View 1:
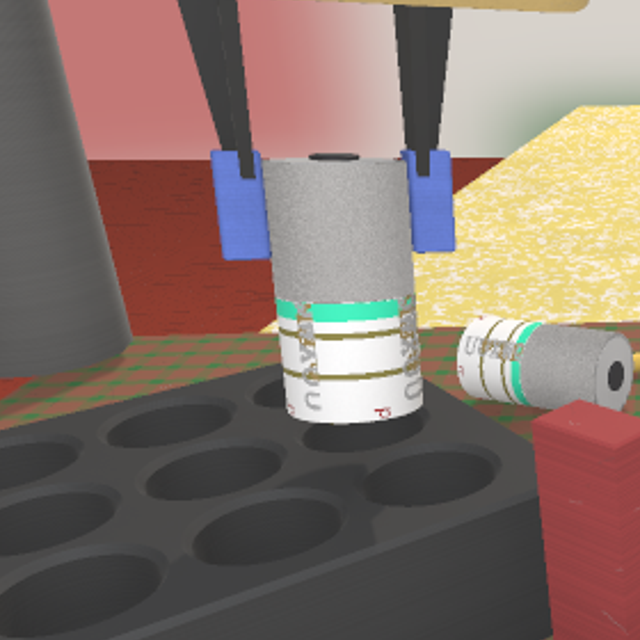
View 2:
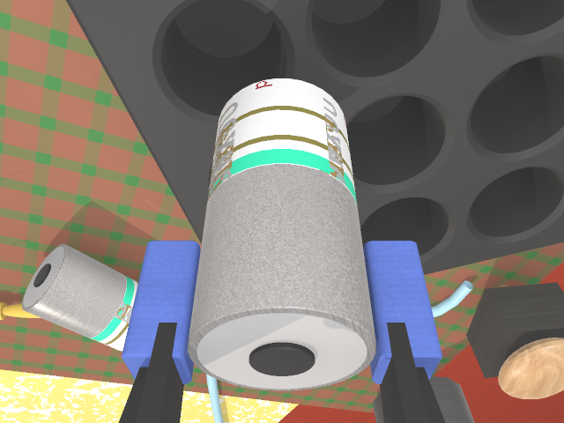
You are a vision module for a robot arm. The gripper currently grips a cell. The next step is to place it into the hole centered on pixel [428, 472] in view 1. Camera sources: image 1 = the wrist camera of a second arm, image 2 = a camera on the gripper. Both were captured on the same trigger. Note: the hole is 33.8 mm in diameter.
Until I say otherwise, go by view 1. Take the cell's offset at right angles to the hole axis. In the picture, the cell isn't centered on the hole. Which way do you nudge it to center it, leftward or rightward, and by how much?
Rightward, 14.9 mm
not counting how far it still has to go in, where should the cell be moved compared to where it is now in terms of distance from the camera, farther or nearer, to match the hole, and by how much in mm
nearer, 9.5 mm
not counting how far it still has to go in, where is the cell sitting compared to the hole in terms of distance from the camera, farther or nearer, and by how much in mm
farther, 9.5 mm
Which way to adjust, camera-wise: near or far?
Near.
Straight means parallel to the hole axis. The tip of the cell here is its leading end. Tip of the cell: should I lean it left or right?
Right.
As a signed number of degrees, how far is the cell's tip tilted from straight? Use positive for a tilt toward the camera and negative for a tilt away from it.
+7.0°
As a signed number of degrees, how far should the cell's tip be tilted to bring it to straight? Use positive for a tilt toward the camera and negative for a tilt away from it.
-7.0°
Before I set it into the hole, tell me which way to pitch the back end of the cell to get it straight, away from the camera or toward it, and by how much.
Toward the camera by 7.0°
